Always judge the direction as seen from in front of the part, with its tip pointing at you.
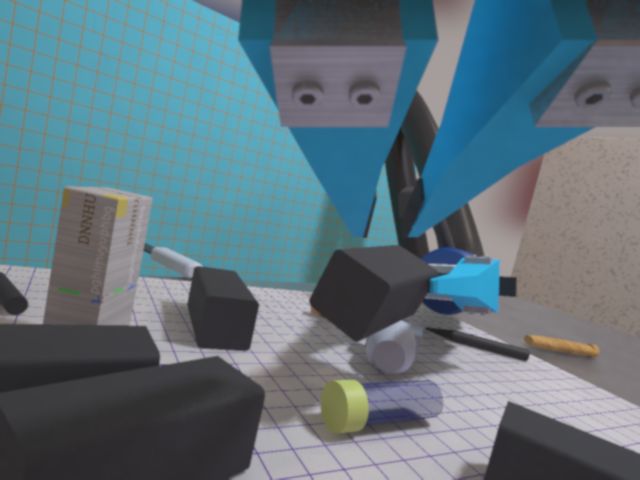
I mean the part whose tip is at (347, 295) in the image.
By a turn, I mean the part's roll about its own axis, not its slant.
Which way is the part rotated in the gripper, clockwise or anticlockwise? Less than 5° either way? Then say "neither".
Clockwise
